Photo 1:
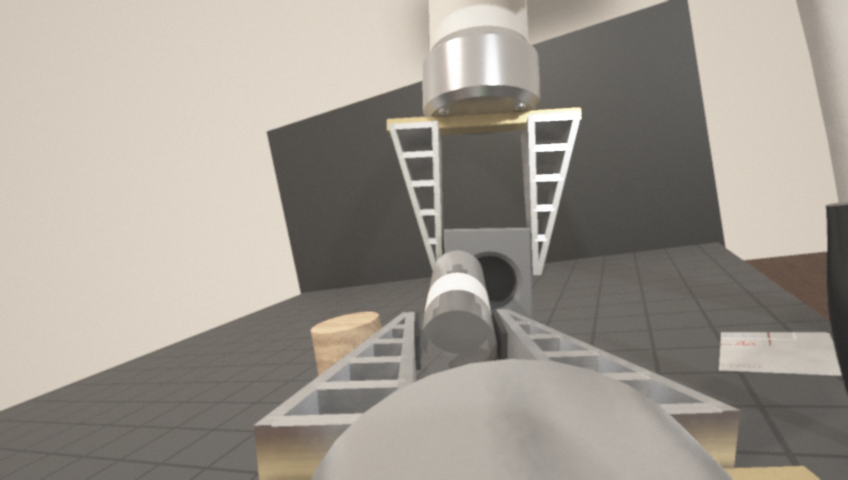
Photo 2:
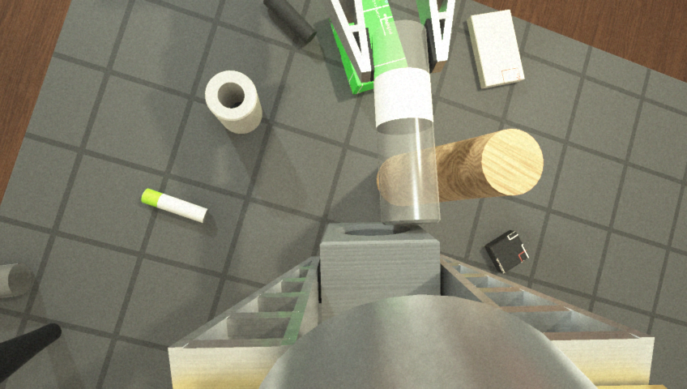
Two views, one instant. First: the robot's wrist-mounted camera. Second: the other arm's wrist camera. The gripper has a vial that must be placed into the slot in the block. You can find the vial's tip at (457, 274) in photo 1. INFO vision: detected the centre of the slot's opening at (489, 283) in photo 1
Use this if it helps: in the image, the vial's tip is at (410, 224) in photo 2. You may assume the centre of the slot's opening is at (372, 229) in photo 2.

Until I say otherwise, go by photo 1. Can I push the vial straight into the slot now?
Not yet. Tilt the vial's rear end 11° toward the top of the picture, pivoting on its tip. Shift the vial 14 mm right and 4 mm toward the bottom of the picture. Then slide it straight in.
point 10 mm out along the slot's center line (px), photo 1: (491, 286)
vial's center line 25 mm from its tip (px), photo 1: (457, 292)
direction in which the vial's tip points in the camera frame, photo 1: [0.09, -0.19, 0.98]
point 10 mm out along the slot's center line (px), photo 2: (371, 202)
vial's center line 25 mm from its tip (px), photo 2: (406, 156)
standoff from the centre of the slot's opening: 2 mm
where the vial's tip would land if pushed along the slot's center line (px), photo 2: (410, 230)
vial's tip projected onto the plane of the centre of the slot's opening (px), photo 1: (457, 273)
